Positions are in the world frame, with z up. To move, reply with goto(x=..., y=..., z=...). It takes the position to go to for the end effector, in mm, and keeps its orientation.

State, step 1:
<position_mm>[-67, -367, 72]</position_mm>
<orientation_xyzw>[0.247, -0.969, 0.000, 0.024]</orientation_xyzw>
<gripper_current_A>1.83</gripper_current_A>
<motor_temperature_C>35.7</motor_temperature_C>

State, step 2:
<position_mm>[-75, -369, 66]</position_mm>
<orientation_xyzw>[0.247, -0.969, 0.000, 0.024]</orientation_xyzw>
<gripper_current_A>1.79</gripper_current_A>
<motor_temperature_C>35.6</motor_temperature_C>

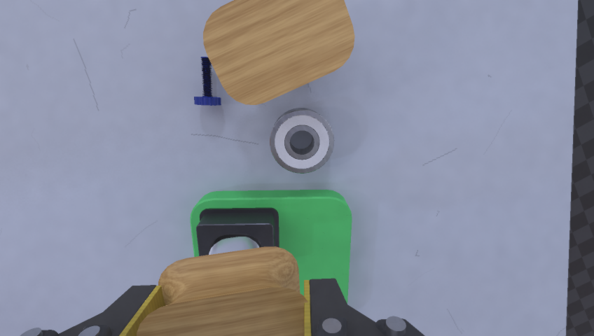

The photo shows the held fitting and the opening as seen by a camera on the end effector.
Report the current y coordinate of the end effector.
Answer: -369
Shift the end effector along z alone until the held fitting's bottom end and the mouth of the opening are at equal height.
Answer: goto(x=-75, y=-369, z=56)
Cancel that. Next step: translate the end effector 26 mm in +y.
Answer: goto(x=-75, y=-343, z=66)
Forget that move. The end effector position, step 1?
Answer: [-67, -367, 72]
